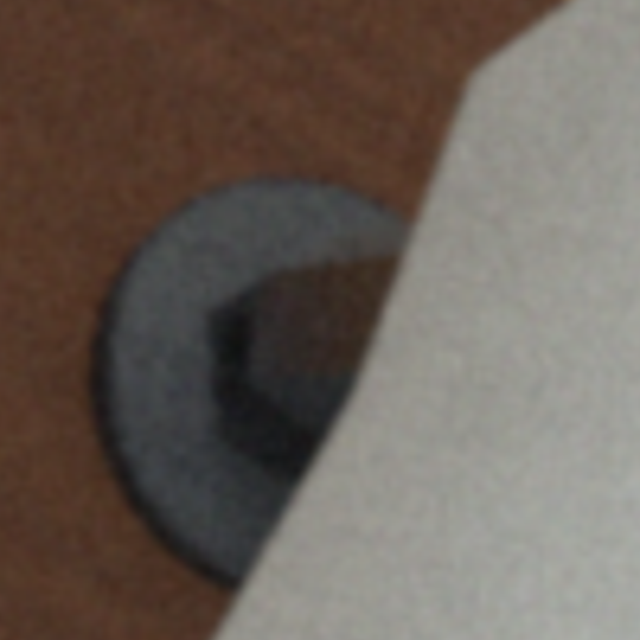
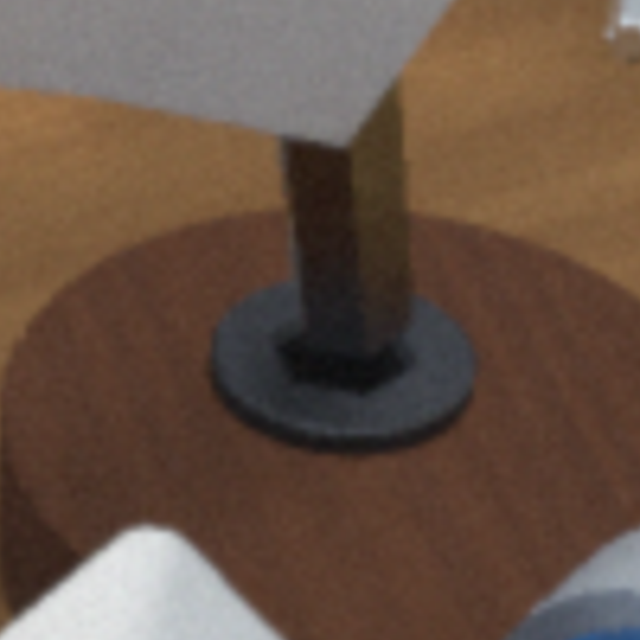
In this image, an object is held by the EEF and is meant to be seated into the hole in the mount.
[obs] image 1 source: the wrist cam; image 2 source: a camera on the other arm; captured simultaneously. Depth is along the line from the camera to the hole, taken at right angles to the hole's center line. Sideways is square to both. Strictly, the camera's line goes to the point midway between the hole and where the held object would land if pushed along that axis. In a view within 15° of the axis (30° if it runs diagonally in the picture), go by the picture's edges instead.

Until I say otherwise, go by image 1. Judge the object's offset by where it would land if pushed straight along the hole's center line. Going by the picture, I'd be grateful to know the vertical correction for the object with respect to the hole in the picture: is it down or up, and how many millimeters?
Down, 1.1 mm
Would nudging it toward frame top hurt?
Yes
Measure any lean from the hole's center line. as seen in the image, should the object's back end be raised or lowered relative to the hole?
it should be raised.
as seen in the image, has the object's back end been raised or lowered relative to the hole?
it's been lowered.
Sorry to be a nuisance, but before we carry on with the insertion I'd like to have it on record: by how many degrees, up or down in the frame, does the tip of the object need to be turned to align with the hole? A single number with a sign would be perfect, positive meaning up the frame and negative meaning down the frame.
-15.2°
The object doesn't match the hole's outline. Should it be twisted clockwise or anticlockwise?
anticlockwise
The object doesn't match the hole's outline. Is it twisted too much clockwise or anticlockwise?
clockwise
